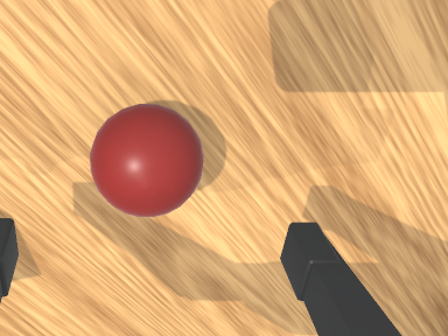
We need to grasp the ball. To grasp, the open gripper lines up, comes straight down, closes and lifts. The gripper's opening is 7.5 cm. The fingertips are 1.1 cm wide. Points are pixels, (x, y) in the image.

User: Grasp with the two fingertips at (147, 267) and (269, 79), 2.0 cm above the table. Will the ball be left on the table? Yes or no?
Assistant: Yes
